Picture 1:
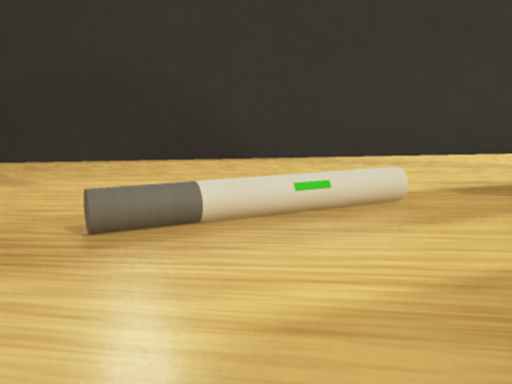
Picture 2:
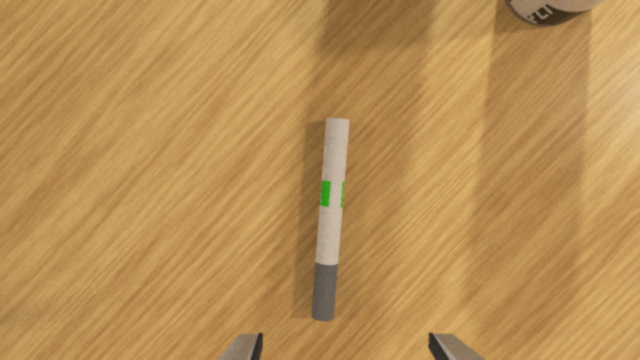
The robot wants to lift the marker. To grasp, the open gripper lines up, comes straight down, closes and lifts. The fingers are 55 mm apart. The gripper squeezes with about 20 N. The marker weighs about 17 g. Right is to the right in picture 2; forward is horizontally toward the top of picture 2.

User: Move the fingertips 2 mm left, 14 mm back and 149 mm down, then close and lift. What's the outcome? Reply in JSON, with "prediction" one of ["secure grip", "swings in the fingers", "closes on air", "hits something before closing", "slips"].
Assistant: {"prediction": "secure grip"}

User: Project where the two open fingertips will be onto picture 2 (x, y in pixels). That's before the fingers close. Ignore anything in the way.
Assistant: (288, 260) and (365, 260)

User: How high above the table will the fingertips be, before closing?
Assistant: 7 mm
